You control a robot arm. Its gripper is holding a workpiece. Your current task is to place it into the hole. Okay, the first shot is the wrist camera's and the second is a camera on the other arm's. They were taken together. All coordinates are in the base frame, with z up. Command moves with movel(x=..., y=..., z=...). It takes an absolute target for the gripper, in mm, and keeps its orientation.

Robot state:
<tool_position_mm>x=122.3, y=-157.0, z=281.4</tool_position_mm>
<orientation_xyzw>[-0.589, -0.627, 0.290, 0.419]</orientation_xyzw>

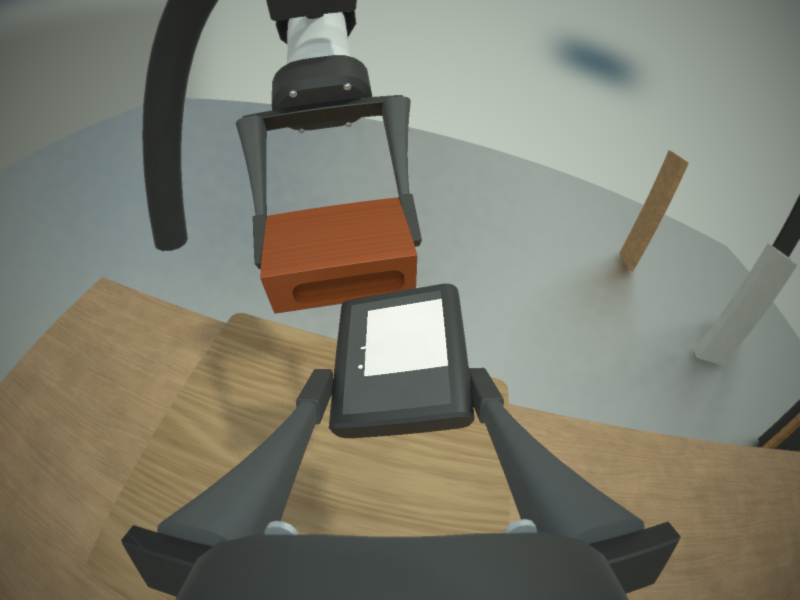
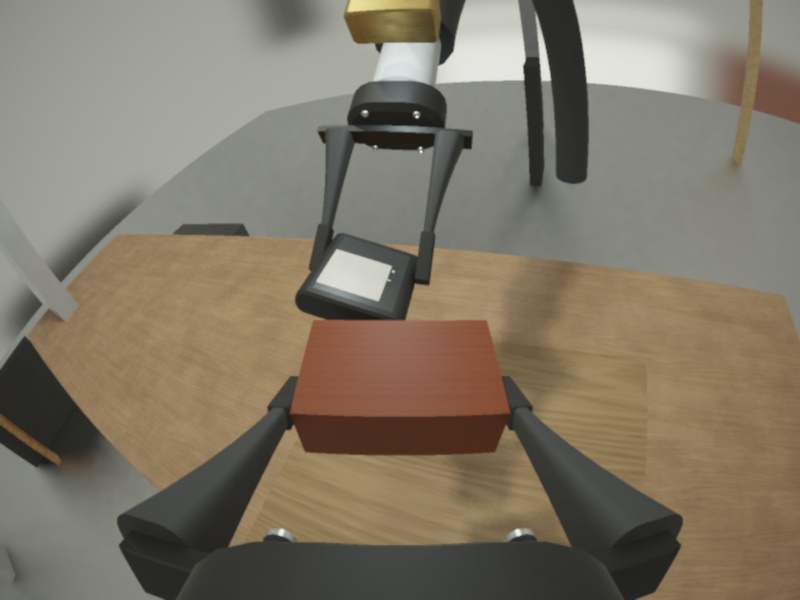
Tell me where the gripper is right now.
x=122.3, y=-157.0, z=281.4
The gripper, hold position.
movel(x=122.3, y=-157.0, z=281.4)
